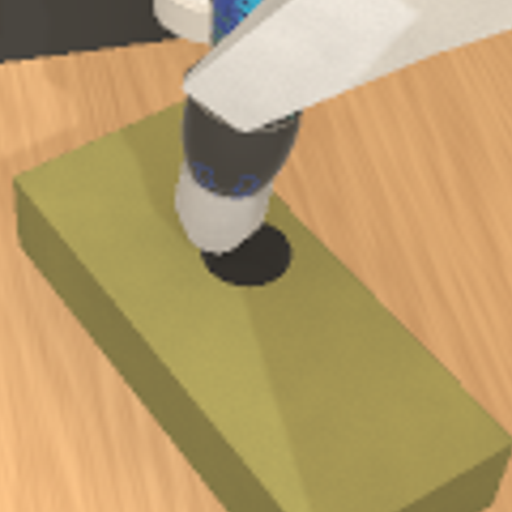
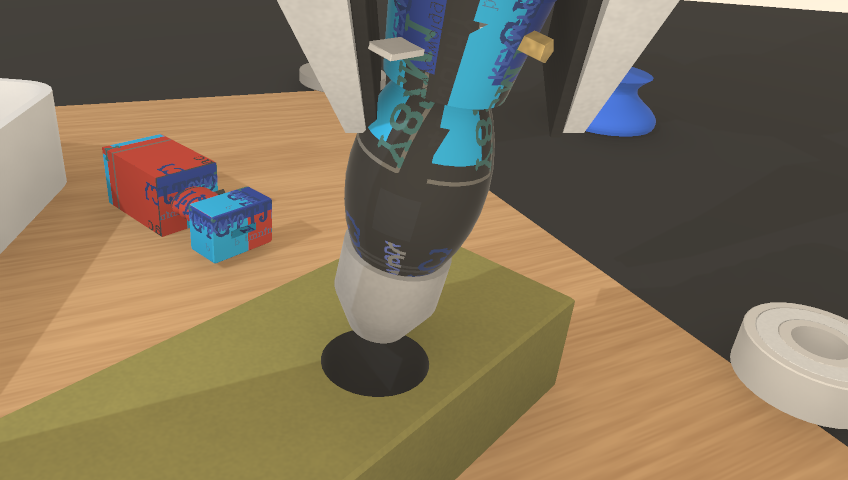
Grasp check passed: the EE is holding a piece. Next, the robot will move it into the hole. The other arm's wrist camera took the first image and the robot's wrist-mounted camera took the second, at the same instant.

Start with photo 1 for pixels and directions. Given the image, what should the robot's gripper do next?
Tilt the piece's upper end 7.3° left and 7.0° toward the camera, pivoting on its tip. Shift the piece 6.9 mm right and 1.3 mm toward the camera. Then slide it straight in.
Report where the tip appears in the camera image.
[212, 235]
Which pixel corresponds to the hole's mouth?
[246, 251]
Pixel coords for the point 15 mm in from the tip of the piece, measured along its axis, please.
[226, 178]
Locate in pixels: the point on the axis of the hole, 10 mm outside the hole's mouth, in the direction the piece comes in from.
[249, 218]
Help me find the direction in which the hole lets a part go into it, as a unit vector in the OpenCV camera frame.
[0.03, 0.65, 0.76]
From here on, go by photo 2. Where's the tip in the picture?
[377, 322]
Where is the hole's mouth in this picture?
[375, 360]
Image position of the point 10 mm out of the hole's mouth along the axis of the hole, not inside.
[379, 311]
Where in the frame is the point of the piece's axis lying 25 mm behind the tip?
[410, 204]
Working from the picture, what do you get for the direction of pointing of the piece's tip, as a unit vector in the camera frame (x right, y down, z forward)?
[-0.24, 0.80, 0.54]
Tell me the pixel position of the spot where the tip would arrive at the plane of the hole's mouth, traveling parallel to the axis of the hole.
[376, 335]
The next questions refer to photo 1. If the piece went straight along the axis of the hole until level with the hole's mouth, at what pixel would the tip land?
[212, 244]
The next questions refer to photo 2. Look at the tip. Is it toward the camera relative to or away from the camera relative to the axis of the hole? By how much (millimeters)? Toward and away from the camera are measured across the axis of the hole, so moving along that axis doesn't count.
7.0 mm away
